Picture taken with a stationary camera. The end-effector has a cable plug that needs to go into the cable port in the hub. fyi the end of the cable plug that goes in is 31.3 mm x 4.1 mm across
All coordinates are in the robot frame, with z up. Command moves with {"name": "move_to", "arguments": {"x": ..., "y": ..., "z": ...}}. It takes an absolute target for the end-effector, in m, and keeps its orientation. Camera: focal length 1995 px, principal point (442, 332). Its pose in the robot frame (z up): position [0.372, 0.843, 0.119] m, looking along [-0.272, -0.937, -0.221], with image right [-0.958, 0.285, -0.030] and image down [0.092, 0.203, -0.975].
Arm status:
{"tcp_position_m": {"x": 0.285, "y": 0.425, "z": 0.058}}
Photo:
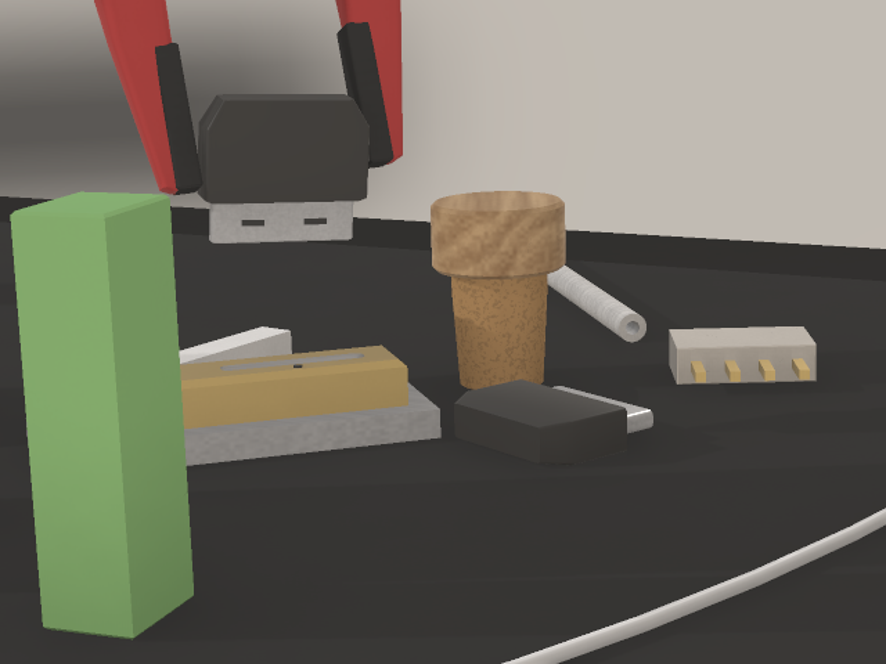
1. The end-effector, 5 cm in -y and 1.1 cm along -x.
{"name": "move_to", "arguments": {"x": 0.274, "y": 0.375, "z": 0.058}}
